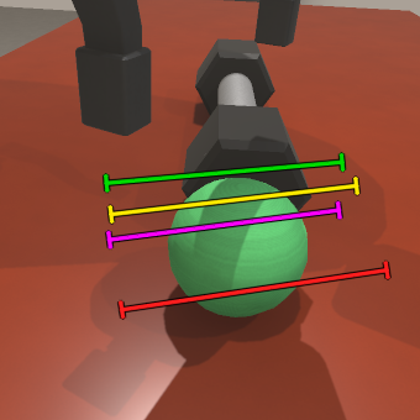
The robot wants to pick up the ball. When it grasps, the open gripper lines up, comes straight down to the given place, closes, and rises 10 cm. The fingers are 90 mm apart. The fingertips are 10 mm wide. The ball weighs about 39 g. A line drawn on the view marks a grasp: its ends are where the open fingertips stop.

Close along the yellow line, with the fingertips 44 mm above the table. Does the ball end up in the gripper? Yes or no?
No
